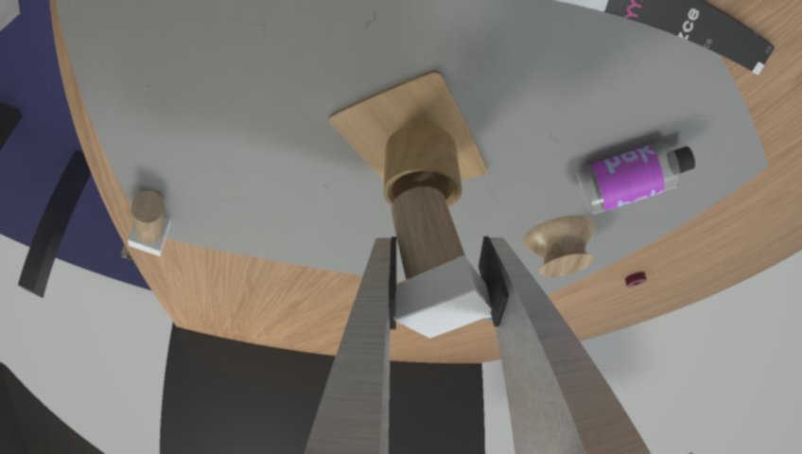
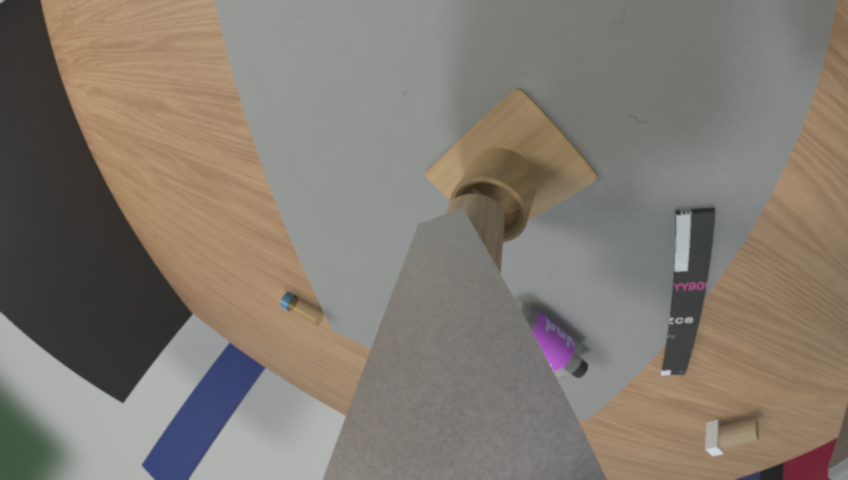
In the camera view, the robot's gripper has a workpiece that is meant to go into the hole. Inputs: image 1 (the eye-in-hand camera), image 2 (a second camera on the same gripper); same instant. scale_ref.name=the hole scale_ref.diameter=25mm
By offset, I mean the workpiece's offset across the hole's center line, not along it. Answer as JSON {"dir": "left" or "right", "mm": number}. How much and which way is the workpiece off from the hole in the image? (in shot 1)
{"dir": "left", "mm": 2.0}
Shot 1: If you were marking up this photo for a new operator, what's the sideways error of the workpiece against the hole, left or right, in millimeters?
Left, 2.0 mm
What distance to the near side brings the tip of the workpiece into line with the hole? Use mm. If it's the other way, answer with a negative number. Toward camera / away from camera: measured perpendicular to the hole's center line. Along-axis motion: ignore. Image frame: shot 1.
+3.1
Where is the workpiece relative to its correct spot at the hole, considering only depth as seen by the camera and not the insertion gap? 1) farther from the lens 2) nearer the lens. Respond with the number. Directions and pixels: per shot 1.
1
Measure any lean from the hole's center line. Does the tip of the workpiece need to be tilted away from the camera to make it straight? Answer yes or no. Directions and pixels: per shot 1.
no
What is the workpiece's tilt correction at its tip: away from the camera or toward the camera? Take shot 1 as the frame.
The tip needs 8° toward the camera.
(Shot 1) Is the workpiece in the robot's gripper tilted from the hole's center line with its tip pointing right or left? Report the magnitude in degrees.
11 deg left
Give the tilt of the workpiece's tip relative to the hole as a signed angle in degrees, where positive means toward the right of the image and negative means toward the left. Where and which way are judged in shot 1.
-11°
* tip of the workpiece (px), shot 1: [418, 206]
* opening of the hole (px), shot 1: [422, 193]
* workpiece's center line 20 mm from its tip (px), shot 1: [429, 247]
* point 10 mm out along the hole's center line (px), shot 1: [423, 214]
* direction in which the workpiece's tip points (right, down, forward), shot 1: [-0.18, -0.77, 0.61]
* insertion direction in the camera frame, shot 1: [0.00, -0.87, 0.49]
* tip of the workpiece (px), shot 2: [475, 215]
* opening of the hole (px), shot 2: [487, 212]
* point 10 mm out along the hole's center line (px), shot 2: [480, 228]
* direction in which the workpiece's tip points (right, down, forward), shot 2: [0.20, -0.76, 0.62]
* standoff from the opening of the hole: 4.2 mm
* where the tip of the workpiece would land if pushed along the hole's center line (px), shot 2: [478, 209]
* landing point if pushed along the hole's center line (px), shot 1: [418, 198]
